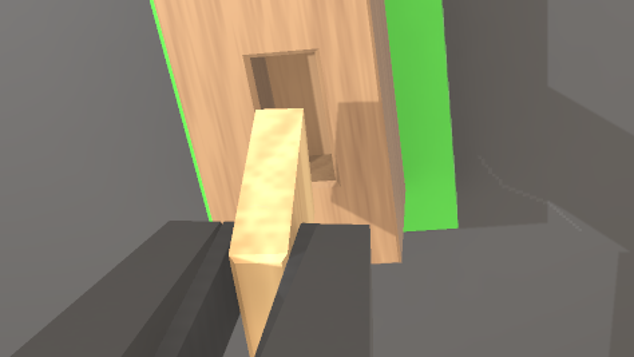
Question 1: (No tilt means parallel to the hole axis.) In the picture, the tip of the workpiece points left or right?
left
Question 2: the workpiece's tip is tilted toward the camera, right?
yes
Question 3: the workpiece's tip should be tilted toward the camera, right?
no
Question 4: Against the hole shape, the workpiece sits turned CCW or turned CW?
CW
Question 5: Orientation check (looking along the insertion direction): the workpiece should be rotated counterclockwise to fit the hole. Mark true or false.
True
